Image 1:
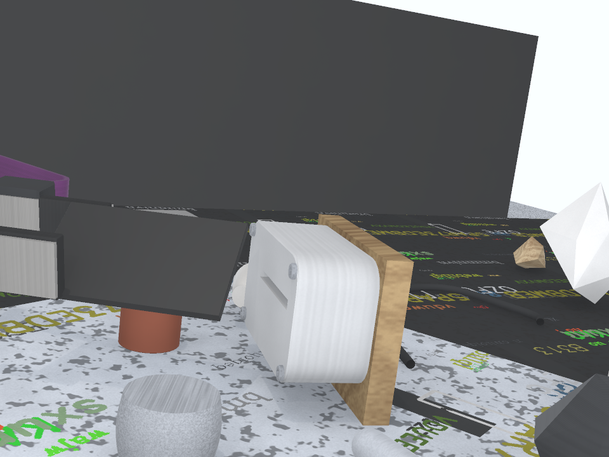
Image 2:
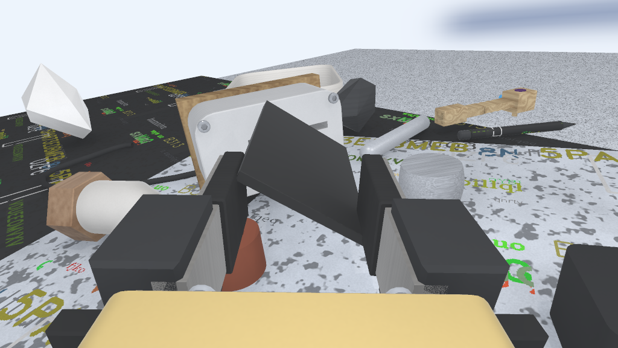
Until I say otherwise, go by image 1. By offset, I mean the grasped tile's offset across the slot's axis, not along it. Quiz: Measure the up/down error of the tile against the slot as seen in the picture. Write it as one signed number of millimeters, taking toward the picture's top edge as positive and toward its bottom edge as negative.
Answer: +6 mm
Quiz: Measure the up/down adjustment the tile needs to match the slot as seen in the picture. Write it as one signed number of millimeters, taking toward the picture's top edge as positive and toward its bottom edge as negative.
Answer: -6 mm
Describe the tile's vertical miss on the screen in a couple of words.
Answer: Too far up
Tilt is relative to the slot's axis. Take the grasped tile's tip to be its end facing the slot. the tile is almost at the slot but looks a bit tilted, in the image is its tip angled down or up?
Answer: its tip is angled down.
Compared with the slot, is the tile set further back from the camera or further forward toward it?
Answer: Further forward
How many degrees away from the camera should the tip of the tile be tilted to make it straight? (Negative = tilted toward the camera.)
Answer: 24°
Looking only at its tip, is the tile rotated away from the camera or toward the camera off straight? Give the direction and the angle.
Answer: Toward the camera, 24°
